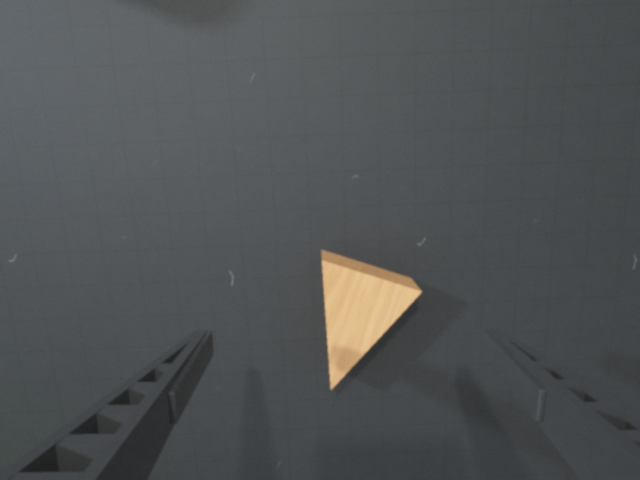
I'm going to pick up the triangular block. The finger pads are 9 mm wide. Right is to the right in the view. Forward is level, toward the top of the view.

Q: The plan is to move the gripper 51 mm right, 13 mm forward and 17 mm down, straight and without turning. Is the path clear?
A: Yes.

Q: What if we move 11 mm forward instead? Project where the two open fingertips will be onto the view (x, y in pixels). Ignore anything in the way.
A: (211, 312) and (481, 310)

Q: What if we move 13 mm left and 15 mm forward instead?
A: (171, 299) and (443, 298)

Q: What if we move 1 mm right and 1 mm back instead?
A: (217, 344) and (482, 342)

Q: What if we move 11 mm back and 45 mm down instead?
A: (239, 321) and (439, 320)

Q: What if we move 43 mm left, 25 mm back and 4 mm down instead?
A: (101, 402) and (353, 400)

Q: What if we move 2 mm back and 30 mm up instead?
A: (186, 398) and (521, 395)

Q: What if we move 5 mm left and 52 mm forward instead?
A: (188, 192) and (474, 191)
